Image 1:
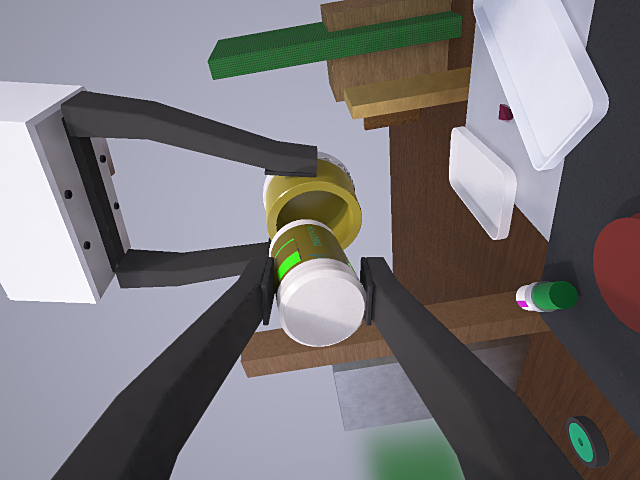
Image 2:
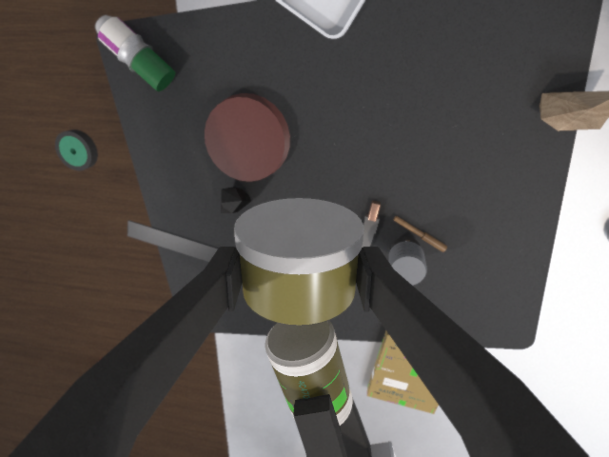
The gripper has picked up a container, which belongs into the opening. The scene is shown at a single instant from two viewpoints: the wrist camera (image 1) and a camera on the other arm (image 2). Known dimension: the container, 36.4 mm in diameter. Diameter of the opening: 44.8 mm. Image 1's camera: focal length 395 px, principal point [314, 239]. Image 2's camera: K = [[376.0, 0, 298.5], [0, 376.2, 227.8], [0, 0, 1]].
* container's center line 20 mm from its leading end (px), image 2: [307, 360]
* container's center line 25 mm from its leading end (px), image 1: [311, 272]

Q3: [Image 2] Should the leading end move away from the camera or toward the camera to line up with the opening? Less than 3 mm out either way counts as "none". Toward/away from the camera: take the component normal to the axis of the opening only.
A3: away

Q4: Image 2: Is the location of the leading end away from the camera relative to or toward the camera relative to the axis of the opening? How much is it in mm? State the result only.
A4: toward, 9 mm
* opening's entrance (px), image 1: [315, 224]
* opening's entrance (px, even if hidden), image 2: [299, 286]
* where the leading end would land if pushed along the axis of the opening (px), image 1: [299, 224]
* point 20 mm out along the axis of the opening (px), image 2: [299, 317]

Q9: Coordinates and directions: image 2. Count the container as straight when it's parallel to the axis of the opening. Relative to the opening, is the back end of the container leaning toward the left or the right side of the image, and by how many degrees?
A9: Toward the right side, 13.7 degrees

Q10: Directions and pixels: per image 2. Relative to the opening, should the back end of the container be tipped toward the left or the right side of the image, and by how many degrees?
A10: Toward the left side, 13.7 degrees
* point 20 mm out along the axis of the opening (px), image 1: [319, 245]
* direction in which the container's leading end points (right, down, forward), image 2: [-0.24, -0.84, -0.49]
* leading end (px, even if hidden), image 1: [303, 250]
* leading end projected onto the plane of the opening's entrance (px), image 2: [298, 298]
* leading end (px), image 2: [298, 334]

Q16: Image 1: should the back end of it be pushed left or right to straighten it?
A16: left

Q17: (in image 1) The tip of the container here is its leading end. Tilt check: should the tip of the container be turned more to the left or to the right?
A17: right
